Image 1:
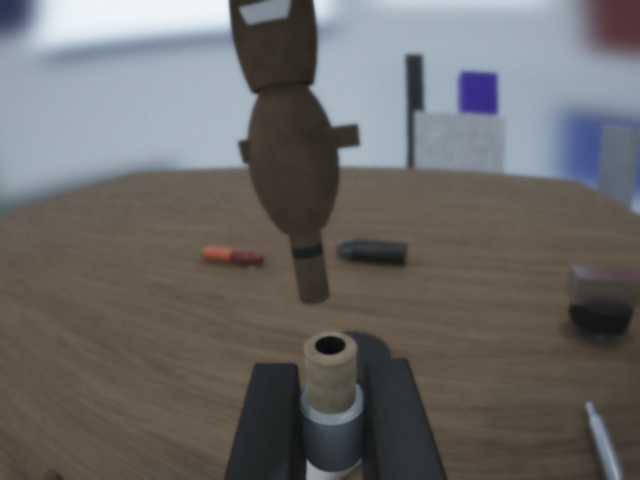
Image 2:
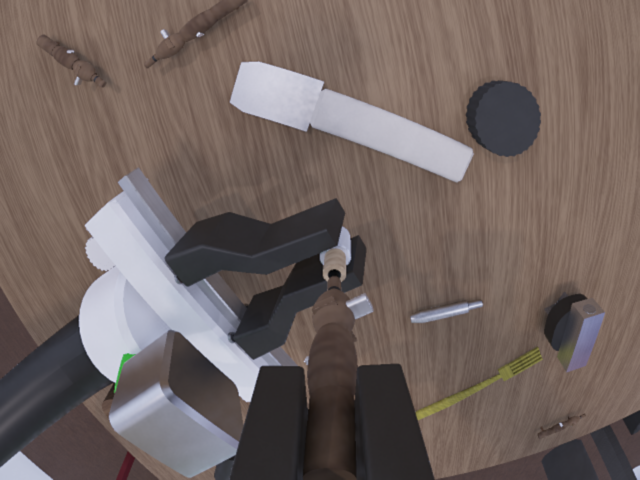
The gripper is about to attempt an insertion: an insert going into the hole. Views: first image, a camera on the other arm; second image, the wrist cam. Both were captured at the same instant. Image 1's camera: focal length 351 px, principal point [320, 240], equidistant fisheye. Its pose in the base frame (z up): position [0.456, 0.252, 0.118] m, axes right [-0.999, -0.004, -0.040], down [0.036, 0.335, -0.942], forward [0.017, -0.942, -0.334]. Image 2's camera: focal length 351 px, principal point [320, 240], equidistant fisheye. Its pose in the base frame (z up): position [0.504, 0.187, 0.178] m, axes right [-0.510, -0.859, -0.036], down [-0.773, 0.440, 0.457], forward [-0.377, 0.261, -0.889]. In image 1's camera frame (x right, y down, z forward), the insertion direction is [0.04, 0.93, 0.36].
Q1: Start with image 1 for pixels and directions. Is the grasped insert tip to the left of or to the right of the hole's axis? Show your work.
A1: Tip at [314, 297], hole at [330, 345]
Gap along the axis ≈ 6.6 mm
Pushed straight in, it lands at [317, 340]
Its miss has a component of 12.5 px left
Scale that way ≈ 7.67 px/mm
Offset = 12.5 / 7.67 = 1.6 mm
So: left
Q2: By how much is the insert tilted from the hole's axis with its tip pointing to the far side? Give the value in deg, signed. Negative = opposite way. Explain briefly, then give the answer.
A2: If it were straight, the insert would be seen about 60° from end-on
It's seen about 64° from end-on
Its rear end leans 64 - 60 = 4° to the far side, so its tip points to the near side
So: -4
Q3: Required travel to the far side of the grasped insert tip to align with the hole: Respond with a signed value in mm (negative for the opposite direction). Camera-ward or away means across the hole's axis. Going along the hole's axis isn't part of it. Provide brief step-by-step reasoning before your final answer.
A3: Image 1: tip at [314, 297], hole at [330, 345]
Image 2: tip at [334, 282], hole at [334, 274]
Let g be the gap along the axis, d the offset away from image 1's camera, and s the offset to the right in image 1
s ≈ -1.6 mm
In image 1 it looks 5.9 mm out along the axis: 0.78 g + 0.62 d + 0.01 s = 5.9
In image 2 it looks 2.0 mm out along the axis: 0.55 g - 0.45 d + 0.7 s = 2.0
Solving: g = 6.6 mm, d = 1.2 mm
So: -1.2
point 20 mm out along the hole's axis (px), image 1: [324, 191]
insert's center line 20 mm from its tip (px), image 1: [289, 130]
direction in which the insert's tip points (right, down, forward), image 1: [0.14, 0.95, 0.29]
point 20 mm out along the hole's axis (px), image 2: [332, 319]
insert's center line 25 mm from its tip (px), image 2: [333, 336]
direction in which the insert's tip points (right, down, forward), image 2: [0.04, -0.36, 0.93]
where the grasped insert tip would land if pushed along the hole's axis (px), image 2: [335, 269]
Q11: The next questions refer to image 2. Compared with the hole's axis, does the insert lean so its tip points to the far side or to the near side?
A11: far side
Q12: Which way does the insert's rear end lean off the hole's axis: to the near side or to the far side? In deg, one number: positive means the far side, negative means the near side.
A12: -7
